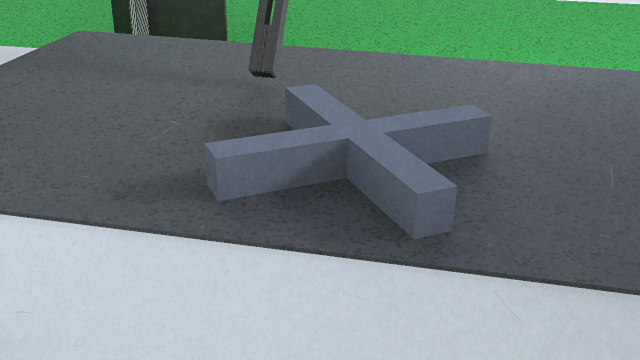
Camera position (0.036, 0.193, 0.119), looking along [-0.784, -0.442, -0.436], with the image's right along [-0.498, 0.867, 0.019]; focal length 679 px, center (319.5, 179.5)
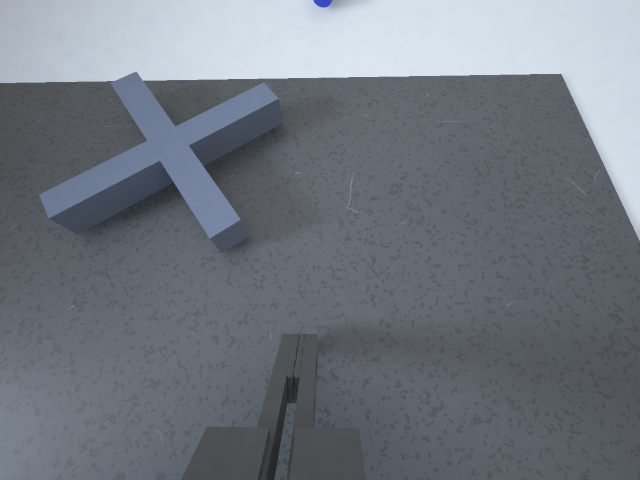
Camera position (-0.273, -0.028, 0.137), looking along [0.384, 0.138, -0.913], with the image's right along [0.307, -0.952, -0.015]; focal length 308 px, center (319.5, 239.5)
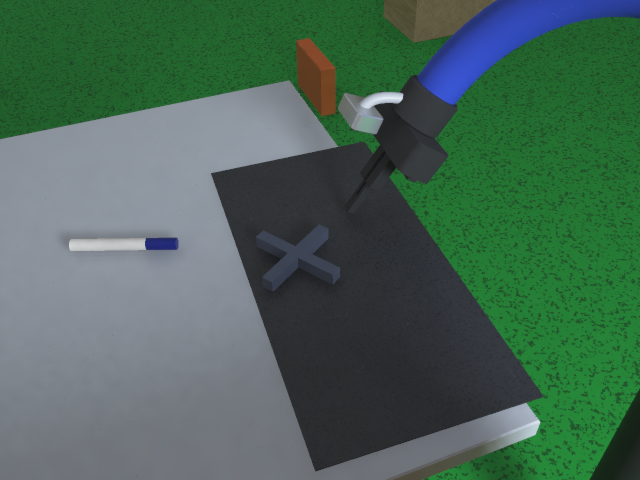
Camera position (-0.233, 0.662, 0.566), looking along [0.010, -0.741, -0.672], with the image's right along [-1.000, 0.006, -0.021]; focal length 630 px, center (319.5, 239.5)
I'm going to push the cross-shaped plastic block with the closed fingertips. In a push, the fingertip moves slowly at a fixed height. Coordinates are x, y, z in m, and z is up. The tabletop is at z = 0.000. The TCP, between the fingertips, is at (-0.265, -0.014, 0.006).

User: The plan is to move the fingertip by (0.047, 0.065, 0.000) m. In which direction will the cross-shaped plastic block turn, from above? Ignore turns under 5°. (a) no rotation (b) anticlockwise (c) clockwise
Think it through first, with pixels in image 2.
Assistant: The push goes from (300, 344) to (207, 206).
In image 2, it goes mostly up.
The center of mass is at (175, 154).
The push's line passes through the center of mass.
Pushing up, through the center of mass, slides it with almost no turn.
Answer: a
